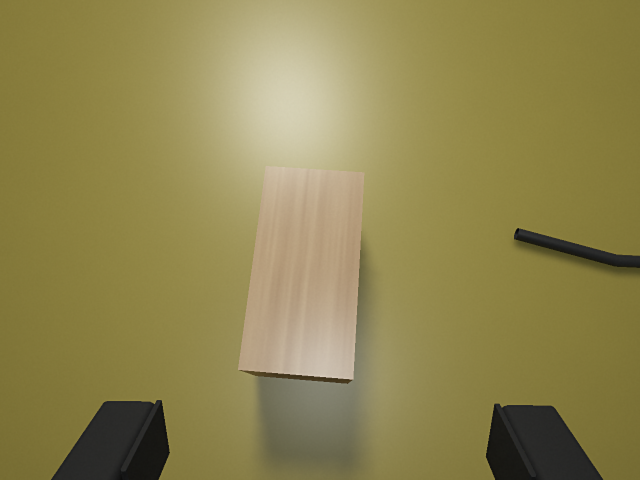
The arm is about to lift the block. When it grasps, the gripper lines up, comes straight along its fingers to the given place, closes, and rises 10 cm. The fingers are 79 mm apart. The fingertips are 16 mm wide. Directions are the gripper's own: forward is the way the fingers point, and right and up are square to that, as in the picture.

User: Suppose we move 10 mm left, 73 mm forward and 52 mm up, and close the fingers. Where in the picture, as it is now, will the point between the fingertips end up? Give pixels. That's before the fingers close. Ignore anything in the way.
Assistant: (299, 162)

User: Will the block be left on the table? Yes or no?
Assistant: Yes
